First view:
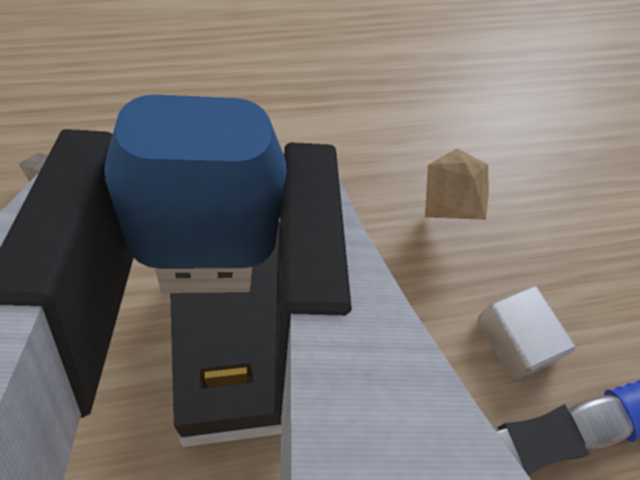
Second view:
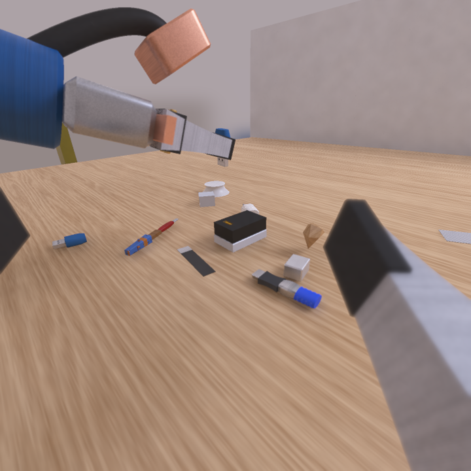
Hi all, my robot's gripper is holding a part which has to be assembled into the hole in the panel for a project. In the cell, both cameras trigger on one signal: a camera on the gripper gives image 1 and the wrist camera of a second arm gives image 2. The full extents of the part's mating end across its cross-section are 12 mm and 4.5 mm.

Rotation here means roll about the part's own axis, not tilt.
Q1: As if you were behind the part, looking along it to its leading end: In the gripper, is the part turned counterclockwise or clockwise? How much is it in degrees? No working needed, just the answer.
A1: counterclockwise, 4°
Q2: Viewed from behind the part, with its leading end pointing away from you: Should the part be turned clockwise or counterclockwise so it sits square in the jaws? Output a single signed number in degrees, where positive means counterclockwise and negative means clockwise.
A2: -4
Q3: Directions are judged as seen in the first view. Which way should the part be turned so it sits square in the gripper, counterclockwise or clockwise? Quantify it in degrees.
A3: clockwise, 4°
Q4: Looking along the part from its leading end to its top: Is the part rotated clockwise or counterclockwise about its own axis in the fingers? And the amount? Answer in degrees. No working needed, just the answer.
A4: clockwise, 4°
